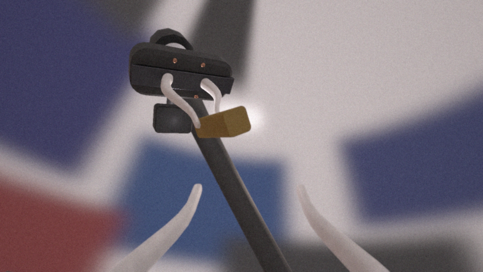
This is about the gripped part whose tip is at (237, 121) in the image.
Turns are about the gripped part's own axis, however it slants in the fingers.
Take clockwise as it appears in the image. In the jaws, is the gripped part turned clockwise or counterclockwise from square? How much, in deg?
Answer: 18.9 deg counterclockwise
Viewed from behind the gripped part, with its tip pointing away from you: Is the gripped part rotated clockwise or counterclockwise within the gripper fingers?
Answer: clockwise
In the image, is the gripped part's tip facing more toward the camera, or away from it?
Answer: toward
